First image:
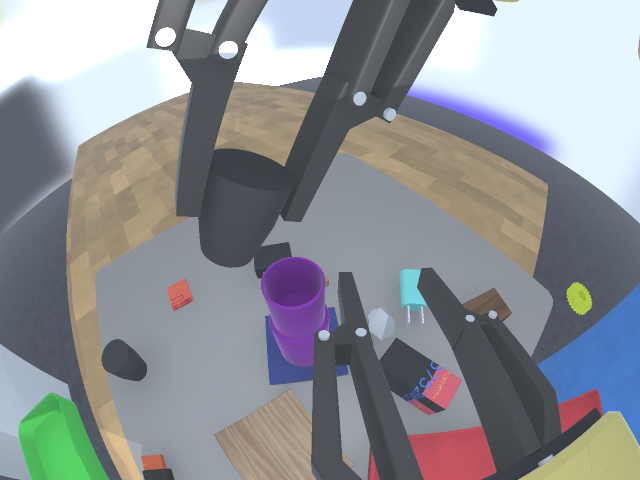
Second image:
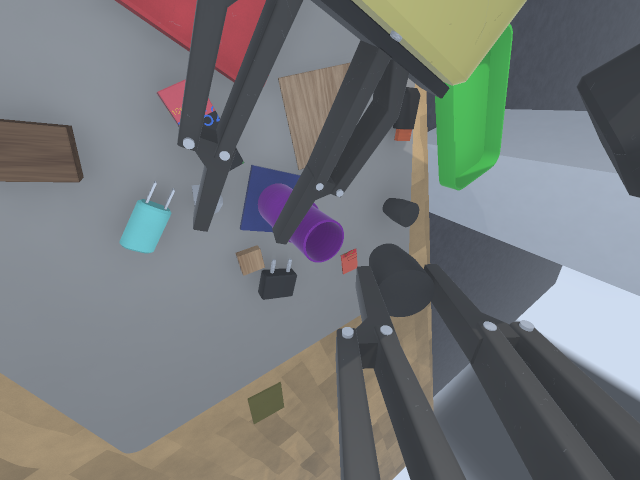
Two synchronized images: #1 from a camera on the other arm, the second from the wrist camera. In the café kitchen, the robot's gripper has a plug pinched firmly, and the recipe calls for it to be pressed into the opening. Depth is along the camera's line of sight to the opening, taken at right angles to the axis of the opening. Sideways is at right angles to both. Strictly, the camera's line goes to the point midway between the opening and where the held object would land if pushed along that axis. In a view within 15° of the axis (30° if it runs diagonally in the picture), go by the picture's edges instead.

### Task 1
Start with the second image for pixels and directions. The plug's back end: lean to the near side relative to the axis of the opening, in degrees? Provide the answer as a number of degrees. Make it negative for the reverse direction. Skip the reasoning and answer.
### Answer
21
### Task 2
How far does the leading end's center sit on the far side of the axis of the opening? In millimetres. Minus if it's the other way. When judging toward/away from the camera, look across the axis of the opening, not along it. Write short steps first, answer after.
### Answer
The second image: leading end at (386, 258), opening at (324, 241)
The first image: leading end at (227, 247), opening at (292, 281)
Let g be the gap along the axis, d the offset away from the second image's camera, and s the offset downward in the second image
s ≈ -15.6 mm
In the second image it looks 37.9 mm out along the axis: 0.66 g + 0.75 d + 0.05 s = 37.9
In the first image it looks -24.1 mm across the axis (right is positive): -0.88 d + 0.47 s = -24.1
Solving: g = 37.0 mm, d = 19.1 mm
Final answer: 19.1
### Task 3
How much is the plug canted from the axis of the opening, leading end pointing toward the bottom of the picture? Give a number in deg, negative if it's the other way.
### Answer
-18
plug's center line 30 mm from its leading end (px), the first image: (245, 182)
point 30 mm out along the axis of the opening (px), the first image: (285, 241)
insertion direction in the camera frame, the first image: [0.04, 0.68, 0.73]
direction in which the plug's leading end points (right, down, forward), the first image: [-0.39, 0.75, 0.54]
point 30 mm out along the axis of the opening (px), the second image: (349, 261)
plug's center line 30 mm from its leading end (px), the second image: (401, 287)
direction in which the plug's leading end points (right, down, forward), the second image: [-0.04, -0.46, 0.89]
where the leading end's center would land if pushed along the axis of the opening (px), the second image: (352, 236)
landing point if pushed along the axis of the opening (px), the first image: (248, 296)
